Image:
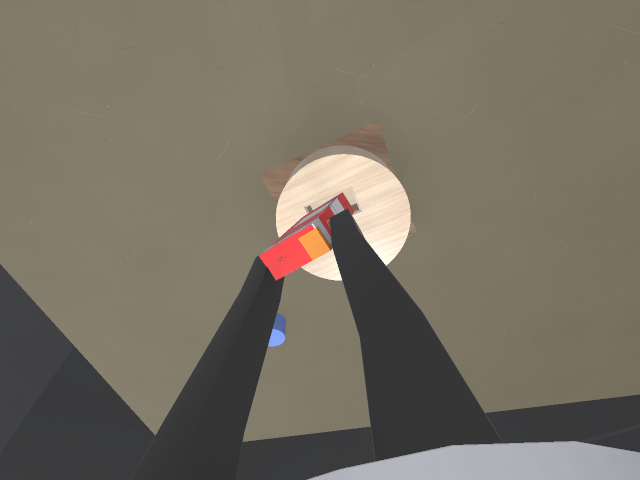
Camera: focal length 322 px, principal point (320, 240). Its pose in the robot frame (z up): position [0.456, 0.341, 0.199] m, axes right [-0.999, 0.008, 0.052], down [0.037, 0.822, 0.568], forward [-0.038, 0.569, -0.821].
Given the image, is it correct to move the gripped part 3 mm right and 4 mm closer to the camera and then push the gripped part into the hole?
No. That move goes the wrong way. Tilt the gripped part's tail end 12° right and 5° farther from the camera, pivoting on its tip. Twist it 10° clockwise, as seen from its tail end. Move the gripped part 3 mm right and 4 mm farther from the camera. Then guide it straight in.
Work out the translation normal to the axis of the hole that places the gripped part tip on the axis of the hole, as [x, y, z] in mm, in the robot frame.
[-2.5, 4.2, 1.0]
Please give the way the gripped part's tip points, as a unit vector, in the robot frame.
[-0.29, 0.25, -0.92]
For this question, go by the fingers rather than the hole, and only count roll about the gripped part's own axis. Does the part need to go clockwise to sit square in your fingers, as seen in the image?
Yes
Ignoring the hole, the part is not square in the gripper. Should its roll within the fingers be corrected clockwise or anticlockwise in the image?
Clockwise
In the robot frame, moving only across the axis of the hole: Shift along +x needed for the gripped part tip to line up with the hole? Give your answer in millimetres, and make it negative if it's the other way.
-3
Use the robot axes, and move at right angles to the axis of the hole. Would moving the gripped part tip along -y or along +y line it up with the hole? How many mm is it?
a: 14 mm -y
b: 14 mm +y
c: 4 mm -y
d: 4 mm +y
d
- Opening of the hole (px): (333, 208)
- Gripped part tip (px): (328, 213)
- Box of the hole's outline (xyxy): [306, 188, 359, 227]
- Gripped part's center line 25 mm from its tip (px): (315, 228)
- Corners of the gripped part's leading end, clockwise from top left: (303, 216), (342, 192), (354, 211), (314, 234)
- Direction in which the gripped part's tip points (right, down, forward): [0.24, -0.33, 0.91]
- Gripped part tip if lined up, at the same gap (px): (333, 221)
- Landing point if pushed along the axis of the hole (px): (328, 201)
